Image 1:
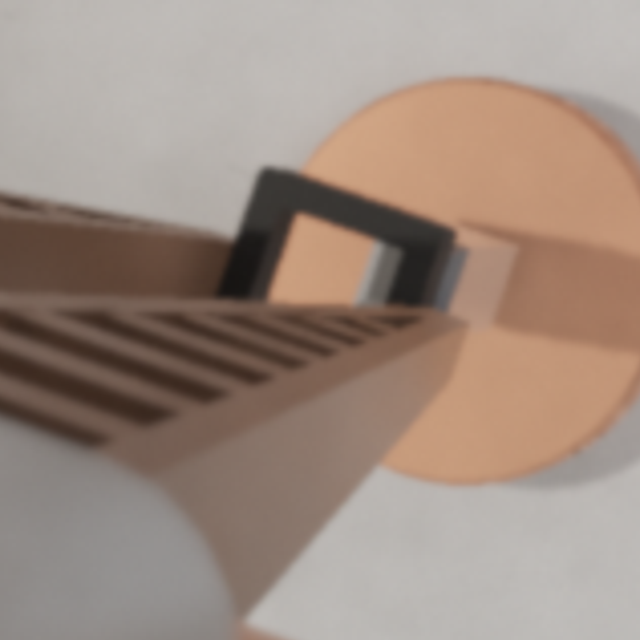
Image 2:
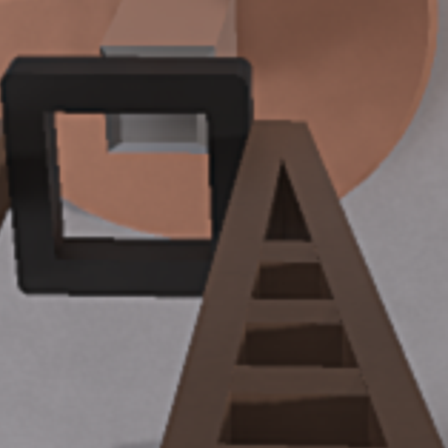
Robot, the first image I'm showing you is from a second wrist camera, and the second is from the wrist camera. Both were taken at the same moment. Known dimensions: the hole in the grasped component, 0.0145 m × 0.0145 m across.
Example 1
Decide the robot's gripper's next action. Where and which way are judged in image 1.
It's lined up and straight, so slide it straight on.
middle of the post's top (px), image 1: (404, 278)
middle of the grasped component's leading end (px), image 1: (338, 290)
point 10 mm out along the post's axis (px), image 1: (371, 280)
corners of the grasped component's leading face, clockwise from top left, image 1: (280, 165), (461, 228), (396, 417), (215, 351)
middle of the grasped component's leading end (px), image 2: (136, 167)
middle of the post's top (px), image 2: (157, 107)
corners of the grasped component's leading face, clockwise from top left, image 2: (9, 54), (252, 55), (259, 275), (28, 272)
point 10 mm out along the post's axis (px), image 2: (143, 147)
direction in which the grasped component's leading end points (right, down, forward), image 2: [0.09, -0.40, 0.91]
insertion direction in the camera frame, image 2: [0.08, -0.40, 0.91]
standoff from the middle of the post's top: 17.2 mm
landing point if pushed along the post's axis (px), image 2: (162, 97)
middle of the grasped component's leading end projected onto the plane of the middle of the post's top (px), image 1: (397, 285)
